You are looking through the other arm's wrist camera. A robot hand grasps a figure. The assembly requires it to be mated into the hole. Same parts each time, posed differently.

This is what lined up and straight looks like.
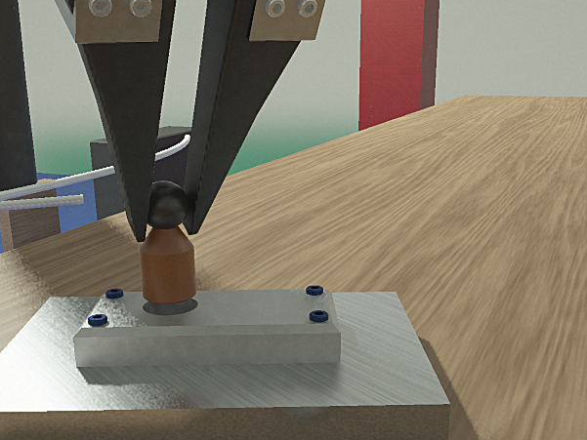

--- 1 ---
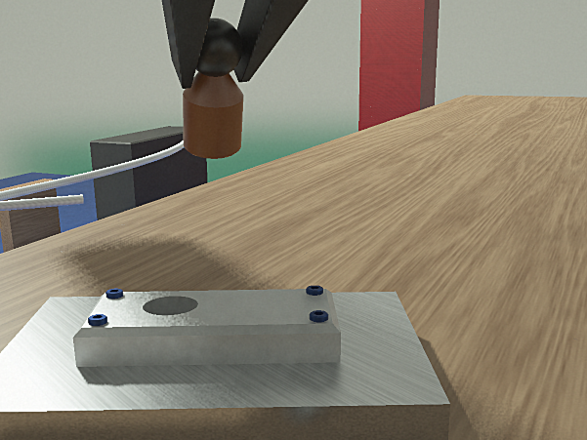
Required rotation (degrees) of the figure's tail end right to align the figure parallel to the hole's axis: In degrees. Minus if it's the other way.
-3
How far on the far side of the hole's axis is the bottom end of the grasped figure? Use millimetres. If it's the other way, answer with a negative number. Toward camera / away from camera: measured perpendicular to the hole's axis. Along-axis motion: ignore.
-5.8
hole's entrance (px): (170, 305)
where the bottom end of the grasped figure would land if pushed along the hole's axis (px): (219, 309)

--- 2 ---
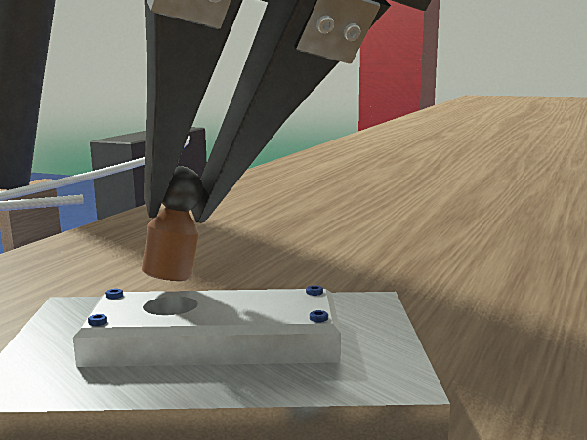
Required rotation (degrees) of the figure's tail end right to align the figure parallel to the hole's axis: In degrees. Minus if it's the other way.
-13
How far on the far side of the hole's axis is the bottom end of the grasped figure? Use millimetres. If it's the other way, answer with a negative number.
13.2
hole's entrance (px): (170, 305)
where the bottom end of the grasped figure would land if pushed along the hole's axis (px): (167, 290)

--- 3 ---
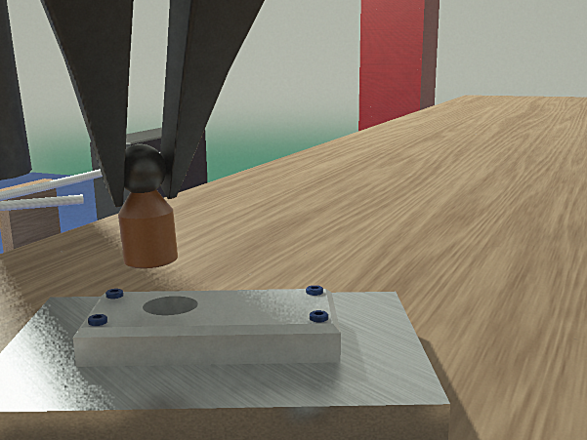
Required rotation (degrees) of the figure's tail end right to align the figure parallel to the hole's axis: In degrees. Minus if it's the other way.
2
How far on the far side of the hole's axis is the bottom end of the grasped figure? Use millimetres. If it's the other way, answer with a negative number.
2.7
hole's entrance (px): (170, 305)
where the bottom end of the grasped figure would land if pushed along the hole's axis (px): (154, 303)

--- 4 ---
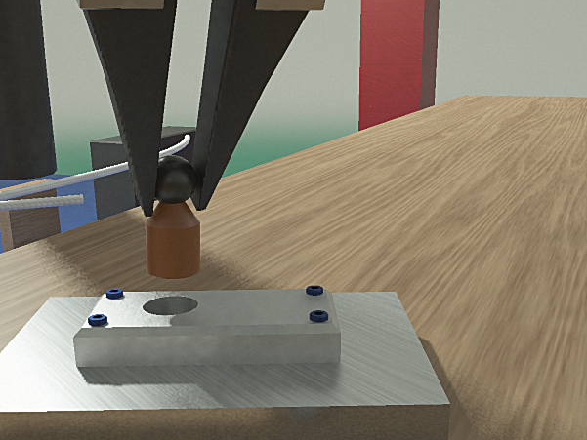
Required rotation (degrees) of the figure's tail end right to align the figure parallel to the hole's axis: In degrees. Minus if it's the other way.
-2
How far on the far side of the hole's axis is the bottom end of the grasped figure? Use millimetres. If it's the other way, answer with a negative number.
1.0
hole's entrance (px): (170, 305)
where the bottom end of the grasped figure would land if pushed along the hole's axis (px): (175, 303)

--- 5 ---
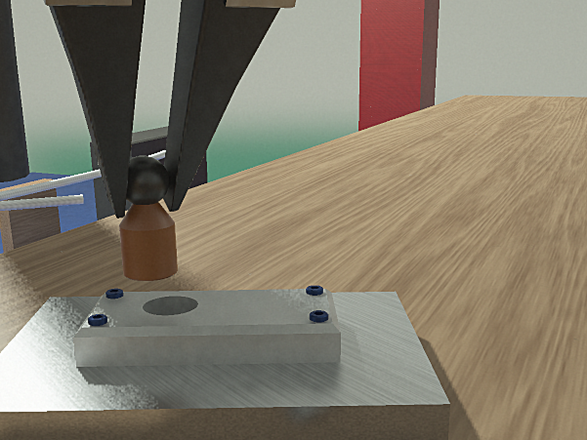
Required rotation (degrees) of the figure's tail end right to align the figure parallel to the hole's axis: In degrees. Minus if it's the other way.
0
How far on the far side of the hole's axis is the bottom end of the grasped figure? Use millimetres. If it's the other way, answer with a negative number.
-0.2
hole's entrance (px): (170, 305)
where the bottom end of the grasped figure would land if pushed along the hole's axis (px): (153, 306)

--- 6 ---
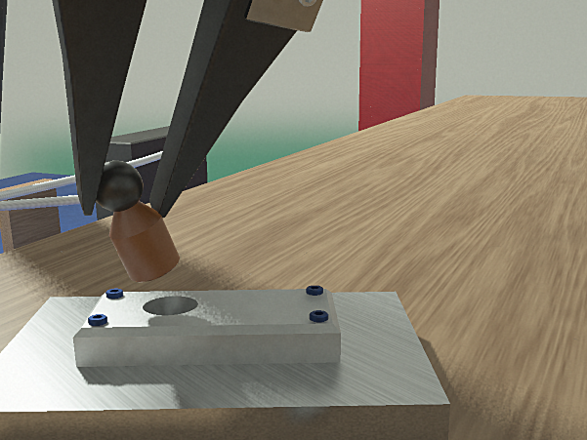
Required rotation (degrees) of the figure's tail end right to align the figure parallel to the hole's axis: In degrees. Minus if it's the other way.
19
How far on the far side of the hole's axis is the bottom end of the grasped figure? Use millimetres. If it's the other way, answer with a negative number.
1.3
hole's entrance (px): (170, 305)
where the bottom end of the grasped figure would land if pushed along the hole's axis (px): (158, 304)

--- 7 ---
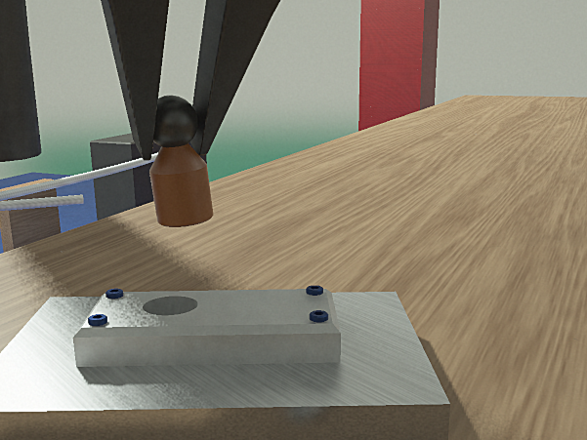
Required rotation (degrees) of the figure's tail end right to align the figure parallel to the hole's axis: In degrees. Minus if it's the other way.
5
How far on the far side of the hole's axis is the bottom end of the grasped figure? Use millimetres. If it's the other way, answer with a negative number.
-4.7
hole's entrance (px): (170, 305)
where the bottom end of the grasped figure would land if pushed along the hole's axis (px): (190, 309)
